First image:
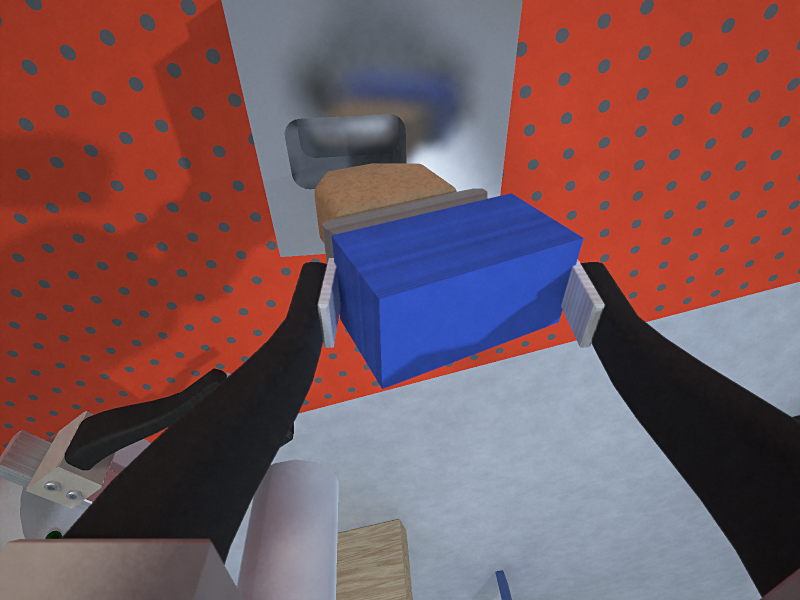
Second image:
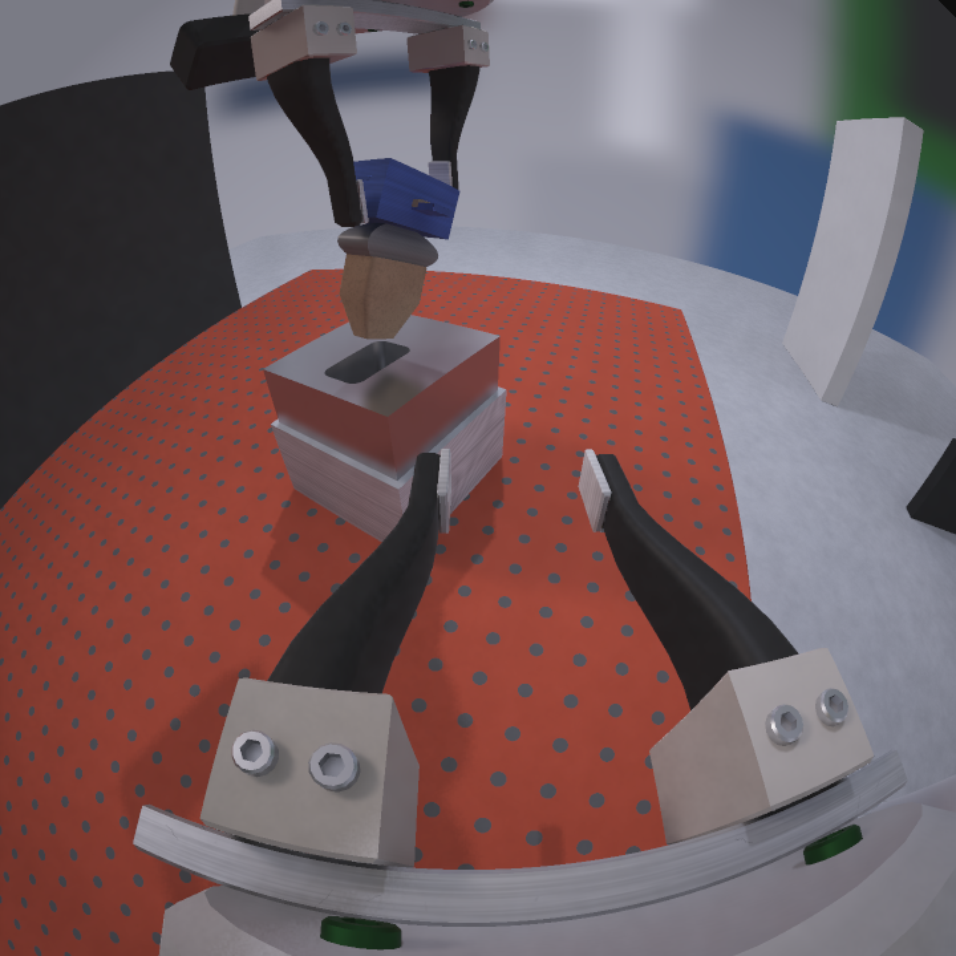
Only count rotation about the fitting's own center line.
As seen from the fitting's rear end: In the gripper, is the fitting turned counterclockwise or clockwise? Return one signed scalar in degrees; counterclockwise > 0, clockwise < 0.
0
